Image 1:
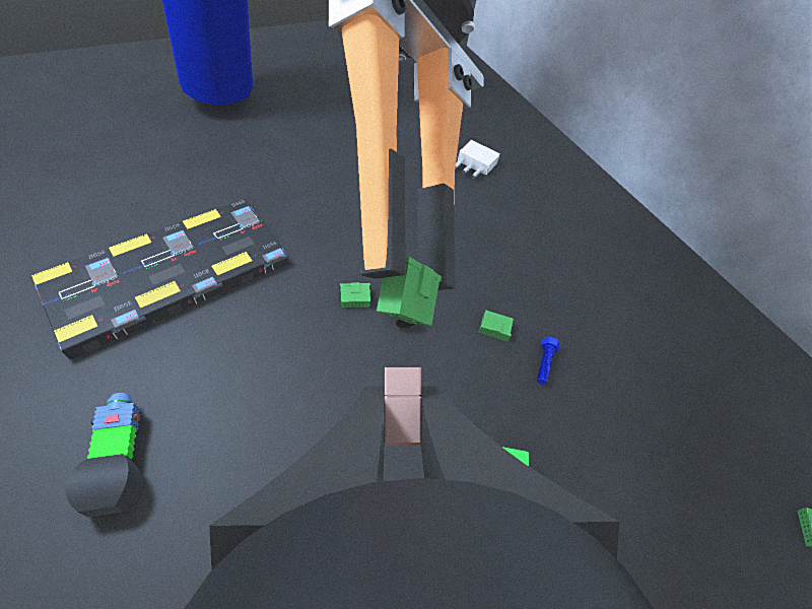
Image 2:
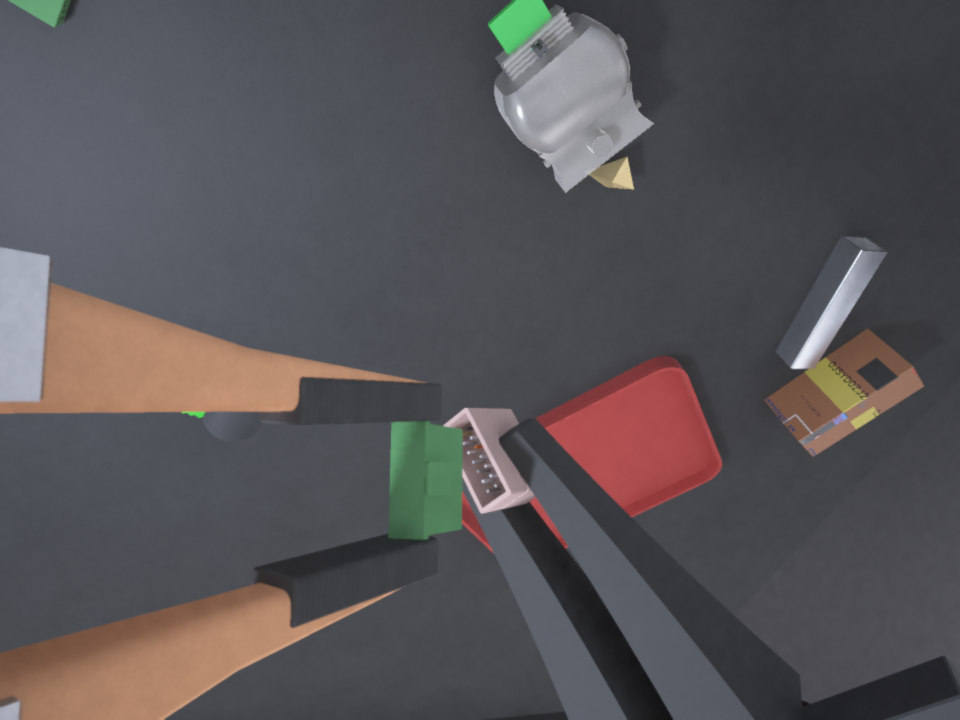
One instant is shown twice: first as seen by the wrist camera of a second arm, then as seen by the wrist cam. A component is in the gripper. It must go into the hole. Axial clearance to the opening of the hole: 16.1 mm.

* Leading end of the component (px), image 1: (405, 319)
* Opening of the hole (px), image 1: (402, 367)
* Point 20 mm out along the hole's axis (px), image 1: (402, 309)
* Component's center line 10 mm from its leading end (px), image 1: (410, 290)
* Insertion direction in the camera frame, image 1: [0.00, 0.99, -0.13]
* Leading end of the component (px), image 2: (447, 478)
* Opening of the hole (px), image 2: (473, 459)
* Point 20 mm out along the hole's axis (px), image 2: (426, 464)
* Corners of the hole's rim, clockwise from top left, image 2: (443, 430), (465, 412), (506, 491), (482, 508)
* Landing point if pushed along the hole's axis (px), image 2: (484, 473)
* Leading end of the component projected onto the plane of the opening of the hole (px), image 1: (405, 367)
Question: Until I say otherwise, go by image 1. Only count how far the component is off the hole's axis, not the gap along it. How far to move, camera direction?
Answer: 4.9 mm away from the camera.
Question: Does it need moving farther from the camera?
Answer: Yes.
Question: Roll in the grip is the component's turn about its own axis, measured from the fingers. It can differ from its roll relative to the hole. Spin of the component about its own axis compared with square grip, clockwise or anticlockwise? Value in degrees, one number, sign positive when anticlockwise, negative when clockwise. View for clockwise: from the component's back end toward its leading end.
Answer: +4
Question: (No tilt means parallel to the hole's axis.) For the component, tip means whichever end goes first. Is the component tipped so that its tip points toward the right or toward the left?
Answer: Its tip points toward the left.
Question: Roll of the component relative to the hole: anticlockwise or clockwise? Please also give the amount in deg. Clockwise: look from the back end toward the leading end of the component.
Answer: 30 degrees clockwise
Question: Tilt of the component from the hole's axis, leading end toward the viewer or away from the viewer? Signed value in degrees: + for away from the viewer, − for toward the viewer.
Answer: 0
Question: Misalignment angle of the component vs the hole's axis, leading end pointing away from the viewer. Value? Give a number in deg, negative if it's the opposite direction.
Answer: 0
